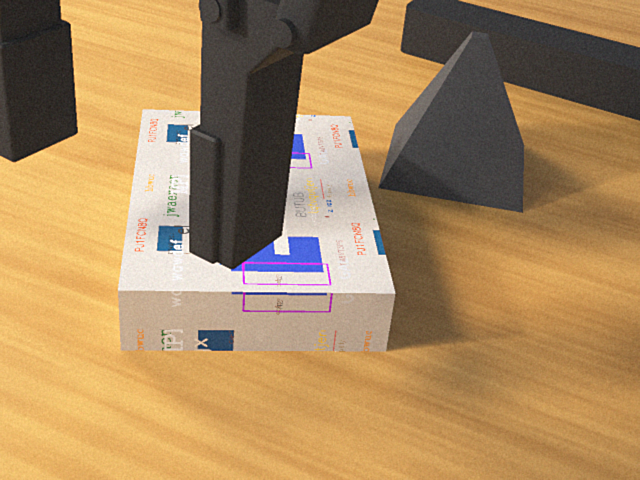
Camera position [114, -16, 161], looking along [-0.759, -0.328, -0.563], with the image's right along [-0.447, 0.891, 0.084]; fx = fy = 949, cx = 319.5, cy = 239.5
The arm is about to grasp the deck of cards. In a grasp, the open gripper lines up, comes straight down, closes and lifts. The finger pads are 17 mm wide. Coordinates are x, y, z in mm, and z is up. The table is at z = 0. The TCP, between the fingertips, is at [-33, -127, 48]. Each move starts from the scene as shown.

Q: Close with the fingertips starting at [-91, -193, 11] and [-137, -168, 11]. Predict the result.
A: It slips out as the fingers close.

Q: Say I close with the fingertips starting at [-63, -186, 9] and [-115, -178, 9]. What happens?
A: A finger hits the deck of cards on the way in.
